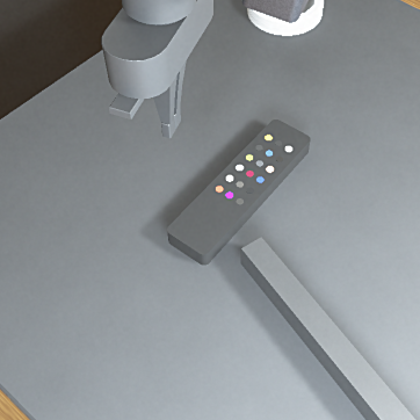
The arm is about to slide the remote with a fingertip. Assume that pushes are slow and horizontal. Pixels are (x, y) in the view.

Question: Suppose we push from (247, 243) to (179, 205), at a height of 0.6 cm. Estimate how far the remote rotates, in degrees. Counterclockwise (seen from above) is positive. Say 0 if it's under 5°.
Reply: -36

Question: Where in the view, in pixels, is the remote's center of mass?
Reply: (242, 187)

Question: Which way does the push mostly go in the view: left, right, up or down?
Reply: left
